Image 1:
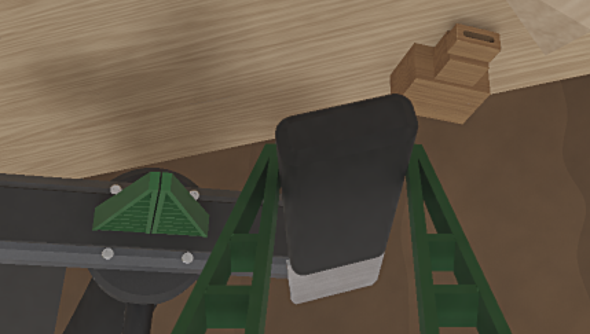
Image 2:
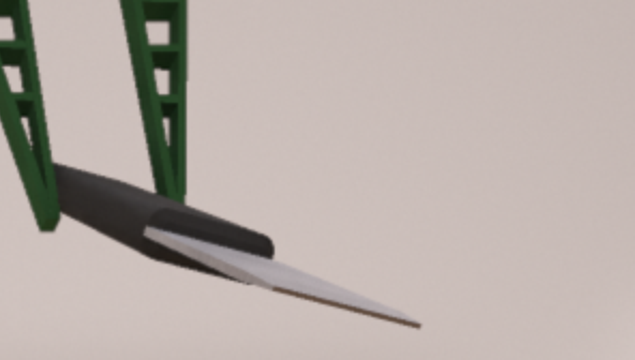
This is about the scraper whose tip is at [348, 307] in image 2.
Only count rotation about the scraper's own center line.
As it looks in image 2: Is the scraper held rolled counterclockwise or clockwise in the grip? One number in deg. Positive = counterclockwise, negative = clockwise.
-14.2

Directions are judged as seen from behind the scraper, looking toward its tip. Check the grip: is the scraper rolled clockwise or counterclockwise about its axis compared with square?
Counterclockwise

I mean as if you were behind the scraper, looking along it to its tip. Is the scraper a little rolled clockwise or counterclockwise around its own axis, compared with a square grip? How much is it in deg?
14.2 degrees counterclockwise

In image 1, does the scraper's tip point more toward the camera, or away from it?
Away

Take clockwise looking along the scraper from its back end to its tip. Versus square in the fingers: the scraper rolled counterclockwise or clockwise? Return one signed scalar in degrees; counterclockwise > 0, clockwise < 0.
14.2
